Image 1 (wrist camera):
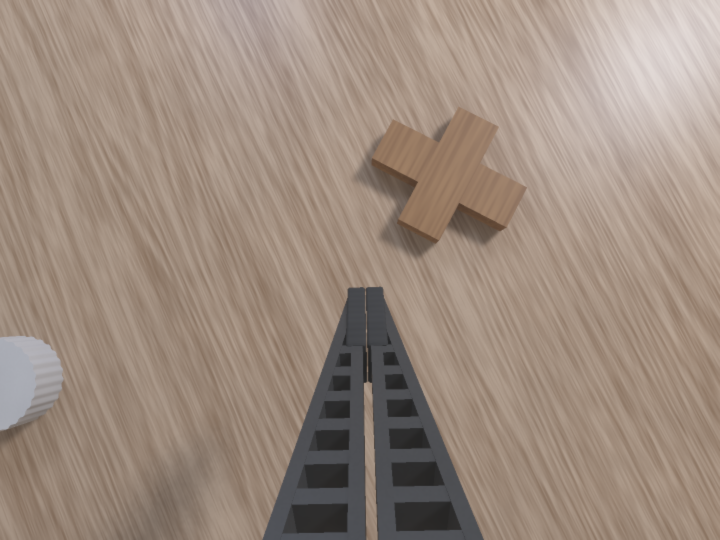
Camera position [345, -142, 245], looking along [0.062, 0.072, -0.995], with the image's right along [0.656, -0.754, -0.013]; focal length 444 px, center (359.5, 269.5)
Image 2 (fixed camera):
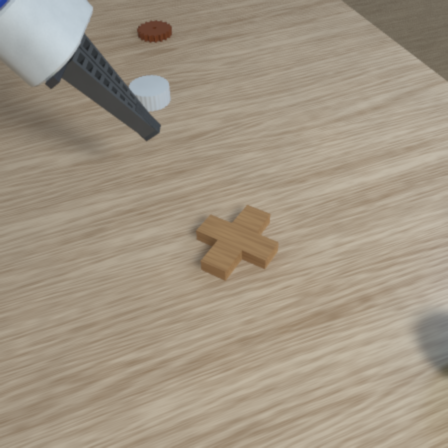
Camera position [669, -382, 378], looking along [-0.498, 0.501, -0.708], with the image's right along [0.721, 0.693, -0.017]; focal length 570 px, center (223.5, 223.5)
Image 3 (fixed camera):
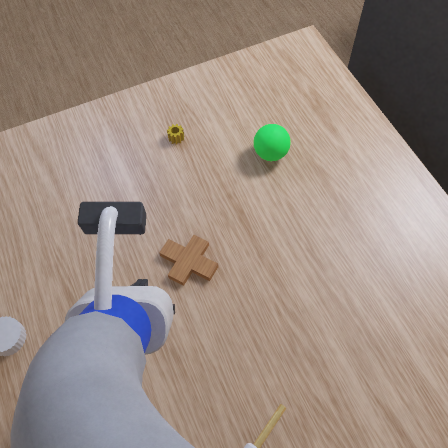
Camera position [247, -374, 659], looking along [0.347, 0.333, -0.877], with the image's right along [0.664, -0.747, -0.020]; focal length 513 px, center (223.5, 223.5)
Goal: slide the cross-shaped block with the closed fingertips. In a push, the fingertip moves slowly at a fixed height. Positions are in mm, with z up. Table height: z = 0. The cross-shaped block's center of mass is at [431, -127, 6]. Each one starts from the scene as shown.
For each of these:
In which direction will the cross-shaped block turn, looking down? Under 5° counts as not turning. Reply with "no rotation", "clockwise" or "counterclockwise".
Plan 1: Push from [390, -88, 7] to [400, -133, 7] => counterclockwise
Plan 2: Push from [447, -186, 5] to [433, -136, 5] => no rotation
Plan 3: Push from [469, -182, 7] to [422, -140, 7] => clockwise
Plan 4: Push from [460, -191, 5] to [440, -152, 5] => no rotation
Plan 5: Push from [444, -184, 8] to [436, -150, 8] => no rotation
